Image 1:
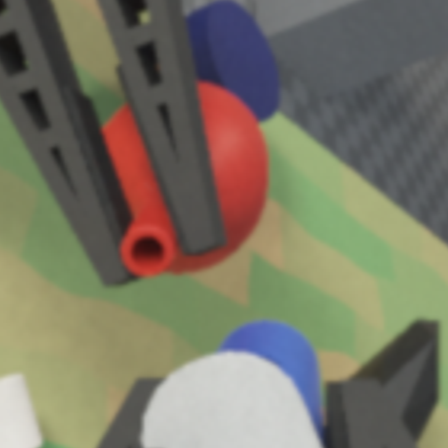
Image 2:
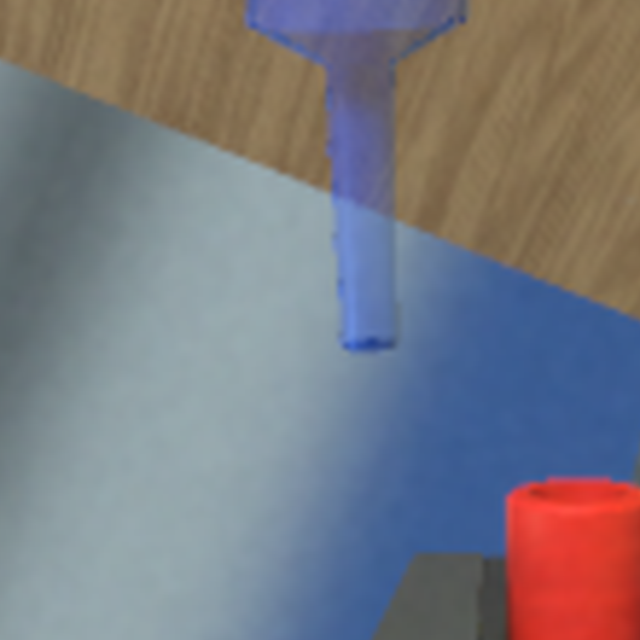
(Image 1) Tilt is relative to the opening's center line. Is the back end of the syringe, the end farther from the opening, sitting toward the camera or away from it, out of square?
Toward the camera
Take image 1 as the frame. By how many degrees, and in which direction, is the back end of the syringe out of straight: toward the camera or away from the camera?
5°, toward the camera
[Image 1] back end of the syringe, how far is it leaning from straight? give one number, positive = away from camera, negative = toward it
-5°
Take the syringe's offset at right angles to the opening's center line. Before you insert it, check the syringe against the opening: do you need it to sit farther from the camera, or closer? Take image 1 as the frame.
Closer
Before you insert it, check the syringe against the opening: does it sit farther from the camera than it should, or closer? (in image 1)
Farther
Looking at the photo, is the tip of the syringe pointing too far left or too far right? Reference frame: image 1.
It's pointing too far right.
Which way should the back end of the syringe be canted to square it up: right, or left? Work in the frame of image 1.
It should be canted right.
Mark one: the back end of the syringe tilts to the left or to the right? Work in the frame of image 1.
left
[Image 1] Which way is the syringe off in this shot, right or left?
It's off to the right.
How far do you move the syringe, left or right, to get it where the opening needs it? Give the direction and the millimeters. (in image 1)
23 mm left
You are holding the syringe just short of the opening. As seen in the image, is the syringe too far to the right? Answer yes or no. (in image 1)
Yes
